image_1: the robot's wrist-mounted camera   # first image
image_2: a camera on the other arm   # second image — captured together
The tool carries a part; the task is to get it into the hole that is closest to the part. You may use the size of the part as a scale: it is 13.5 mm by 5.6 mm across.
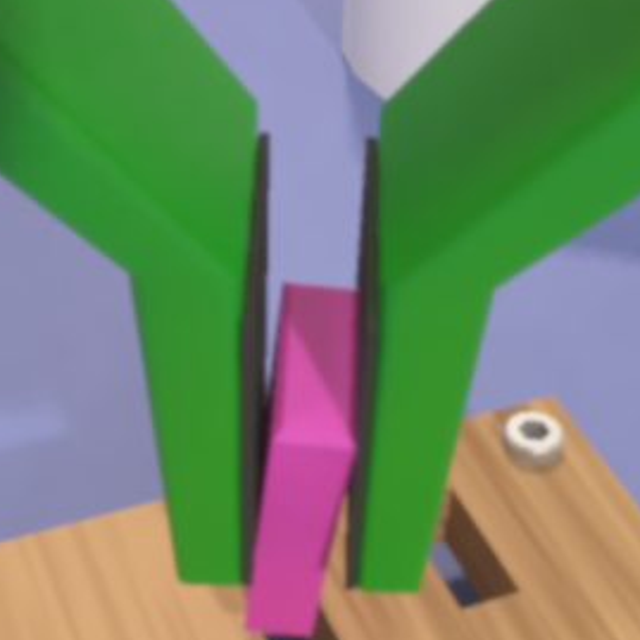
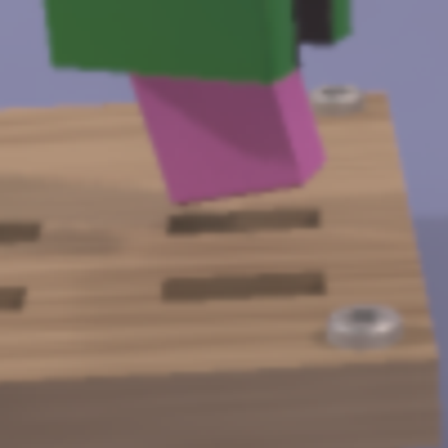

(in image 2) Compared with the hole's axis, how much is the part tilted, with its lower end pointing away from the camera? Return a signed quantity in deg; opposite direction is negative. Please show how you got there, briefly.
If it were straight, the part would be seen about 72° from end-on
It's seen about 74° from end-on
Its upper end leans 74 - 72 = 2° away from the camera, so its lower end points towards the camera
Answer: -2
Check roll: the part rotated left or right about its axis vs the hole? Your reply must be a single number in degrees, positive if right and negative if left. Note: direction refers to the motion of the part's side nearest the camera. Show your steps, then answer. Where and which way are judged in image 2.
Across its lower end, its midline runs from (191, 196) to (311, 178)
Matched to the hole, that would run from (185, 206) to (316, 168)
So it's rolled about 24° left
Answer: -24
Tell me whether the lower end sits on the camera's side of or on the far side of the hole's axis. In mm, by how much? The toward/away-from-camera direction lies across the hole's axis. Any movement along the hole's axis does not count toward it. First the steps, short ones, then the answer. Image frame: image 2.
Image 2: lower end at (250, 187), hole at (243, 221)
Image 1: lower end at (281, 566), hole at (280, 598)
Let g be the gap along the axis, d the offset away from image 2's camera, and s the offset to the right in image 2
s ≈ 0.8 mm
In image 2 it looks 3.0 mm out along the axis: 0.95 g + 0.32 d = 3.0
In image 1 it looks 0.0 mm across the axis (right is positive): -0.91 d - 0.4 s = 0.0
Solving: g = 3.3 mm, d = -0.4 mm
Answer: 0.4 mm to the camera's side
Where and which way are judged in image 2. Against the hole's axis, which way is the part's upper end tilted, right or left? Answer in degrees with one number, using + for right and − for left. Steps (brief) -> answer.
Lower end at (250, 187)
10 mm back along its center line: (217, 83)
If it were straight, that would be at (244, 79)
The difference has a component of 26.9 px left
At about 11.34 px/mm, that's 26.9 / 11.34 = 2.4 mm
Its upper end leans asin(2.4 / 10) = 14° that way, so its lower end points right
Answer: -14
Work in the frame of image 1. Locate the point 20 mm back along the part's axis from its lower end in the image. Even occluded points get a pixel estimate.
(303, 441)
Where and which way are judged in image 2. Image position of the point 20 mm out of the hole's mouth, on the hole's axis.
(230, 4)
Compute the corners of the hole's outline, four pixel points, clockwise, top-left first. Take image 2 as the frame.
(168, 214), (319, 207), (321, 228), (166, 235)
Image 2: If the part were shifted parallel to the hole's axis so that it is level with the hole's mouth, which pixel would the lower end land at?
(252, 221)
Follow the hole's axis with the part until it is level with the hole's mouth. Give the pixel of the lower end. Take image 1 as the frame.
(280, 590)
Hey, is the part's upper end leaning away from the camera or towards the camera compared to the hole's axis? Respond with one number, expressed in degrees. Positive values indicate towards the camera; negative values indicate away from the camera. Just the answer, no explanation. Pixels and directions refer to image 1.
13
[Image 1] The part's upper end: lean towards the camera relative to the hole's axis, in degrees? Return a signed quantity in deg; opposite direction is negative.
13
